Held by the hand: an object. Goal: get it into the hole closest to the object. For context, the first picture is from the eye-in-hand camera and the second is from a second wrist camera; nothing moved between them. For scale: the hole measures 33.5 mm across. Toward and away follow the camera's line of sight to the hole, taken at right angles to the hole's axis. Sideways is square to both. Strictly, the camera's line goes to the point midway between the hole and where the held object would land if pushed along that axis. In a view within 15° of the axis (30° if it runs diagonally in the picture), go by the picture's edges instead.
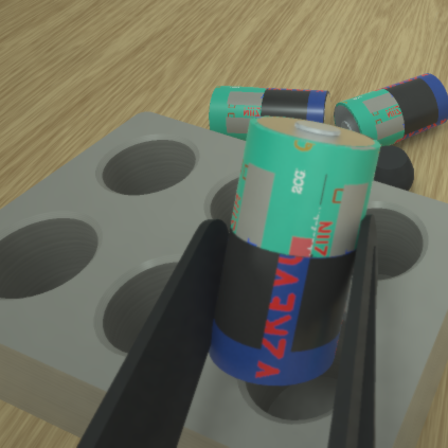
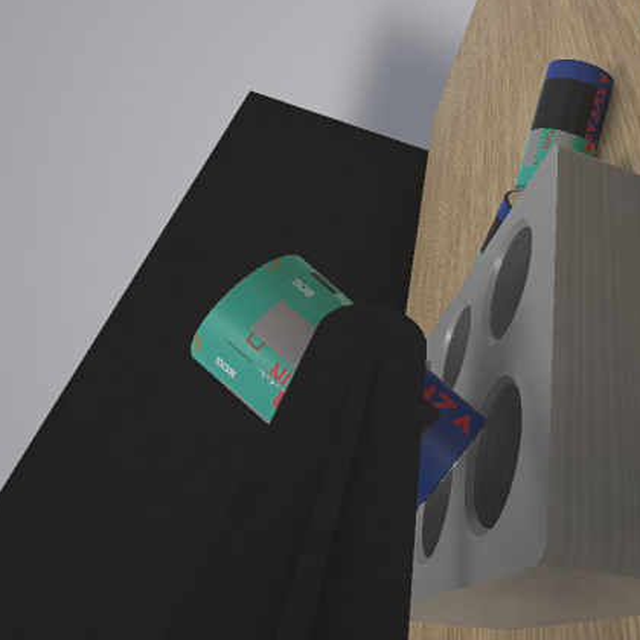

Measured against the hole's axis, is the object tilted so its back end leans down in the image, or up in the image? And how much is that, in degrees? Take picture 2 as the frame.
29° up
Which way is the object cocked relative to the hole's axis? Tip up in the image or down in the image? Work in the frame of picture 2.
down
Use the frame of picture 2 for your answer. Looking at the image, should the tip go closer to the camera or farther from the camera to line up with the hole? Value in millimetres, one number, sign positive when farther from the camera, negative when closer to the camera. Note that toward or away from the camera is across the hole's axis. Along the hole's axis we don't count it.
-3.5
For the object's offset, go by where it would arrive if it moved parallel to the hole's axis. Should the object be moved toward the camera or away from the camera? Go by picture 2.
toward the camera
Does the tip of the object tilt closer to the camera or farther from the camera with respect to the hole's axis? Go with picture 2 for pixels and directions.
closer
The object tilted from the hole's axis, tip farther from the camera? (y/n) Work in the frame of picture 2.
no
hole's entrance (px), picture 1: [304, 357]
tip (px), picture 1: [273, 349]
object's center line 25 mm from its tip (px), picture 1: [290, 262]
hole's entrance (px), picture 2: [490, 452]
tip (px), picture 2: [441, 474]
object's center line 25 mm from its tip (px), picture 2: [361, 404]
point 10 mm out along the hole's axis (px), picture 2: [450, 444]
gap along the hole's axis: 9.9 mm
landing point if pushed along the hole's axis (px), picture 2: [481, 481]
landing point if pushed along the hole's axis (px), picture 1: [277, 368]
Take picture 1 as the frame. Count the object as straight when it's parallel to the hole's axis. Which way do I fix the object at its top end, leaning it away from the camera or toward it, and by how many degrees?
Toward the camera, 26°
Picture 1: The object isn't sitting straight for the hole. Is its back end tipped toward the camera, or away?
Away
